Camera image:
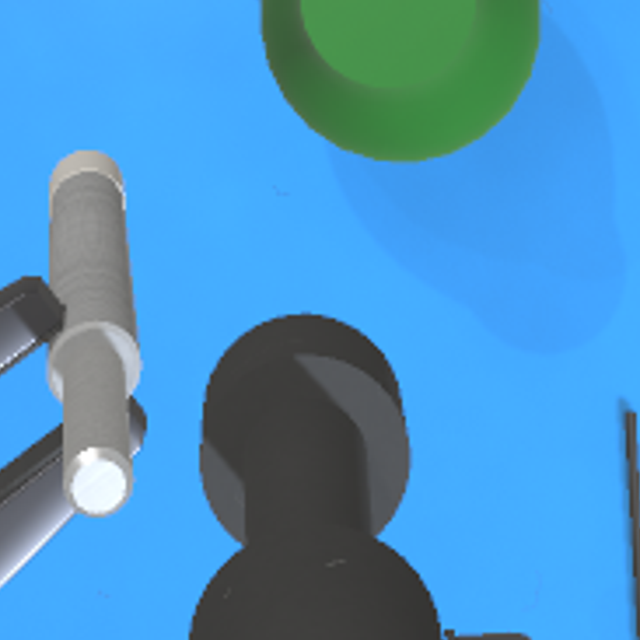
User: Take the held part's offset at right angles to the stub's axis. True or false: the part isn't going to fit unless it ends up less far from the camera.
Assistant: False
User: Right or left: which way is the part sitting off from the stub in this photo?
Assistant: right
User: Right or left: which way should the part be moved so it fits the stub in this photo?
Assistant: left
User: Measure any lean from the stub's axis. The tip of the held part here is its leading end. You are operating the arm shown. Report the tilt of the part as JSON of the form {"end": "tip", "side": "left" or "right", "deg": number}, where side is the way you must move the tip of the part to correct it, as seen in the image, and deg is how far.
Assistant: {"end": "tip", "side": "left", "deg": 6}
